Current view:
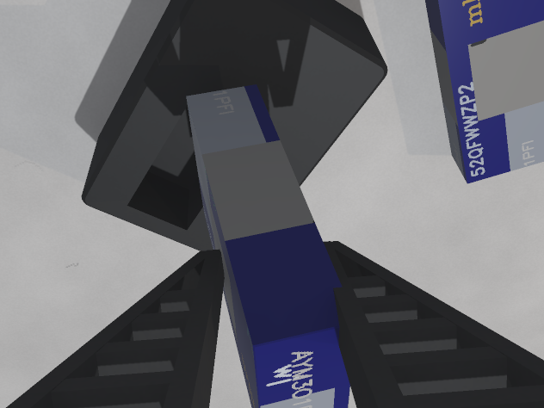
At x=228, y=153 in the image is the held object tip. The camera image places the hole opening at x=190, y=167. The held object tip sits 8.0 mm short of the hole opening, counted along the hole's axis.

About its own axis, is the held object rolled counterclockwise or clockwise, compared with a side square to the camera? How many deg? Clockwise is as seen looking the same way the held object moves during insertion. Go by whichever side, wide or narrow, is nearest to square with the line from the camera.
clockwise, 9 deg

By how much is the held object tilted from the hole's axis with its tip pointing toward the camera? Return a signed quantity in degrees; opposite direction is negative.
+5

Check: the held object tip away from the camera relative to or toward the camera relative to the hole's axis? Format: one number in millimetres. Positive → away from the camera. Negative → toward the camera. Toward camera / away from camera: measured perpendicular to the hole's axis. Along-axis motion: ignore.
-10.2

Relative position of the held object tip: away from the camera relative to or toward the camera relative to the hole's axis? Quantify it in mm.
toward, 10.2 mm

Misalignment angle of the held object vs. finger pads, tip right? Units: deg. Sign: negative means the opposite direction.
-11

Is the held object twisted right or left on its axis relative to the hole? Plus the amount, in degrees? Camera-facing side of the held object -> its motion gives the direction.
left, 35 deg

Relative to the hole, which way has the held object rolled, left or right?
left

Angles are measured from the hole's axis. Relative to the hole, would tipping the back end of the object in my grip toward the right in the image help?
No

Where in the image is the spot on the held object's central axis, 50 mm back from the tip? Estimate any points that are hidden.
x=274, y=300

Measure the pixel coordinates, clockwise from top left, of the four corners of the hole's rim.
x=194, y=94, x=258, y=126, x=186, y=230, x=127, y=205

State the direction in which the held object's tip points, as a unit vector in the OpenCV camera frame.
[-0.24, -0.67, 0.70]

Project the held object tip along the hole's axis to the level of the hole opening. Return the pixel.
x=227, y=137

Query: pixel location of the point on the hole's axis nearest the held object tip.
x=189, y=184

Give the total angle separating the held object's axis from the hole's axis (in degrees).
11 deg

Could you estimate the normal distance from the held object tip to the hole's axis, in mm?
14.4 mm
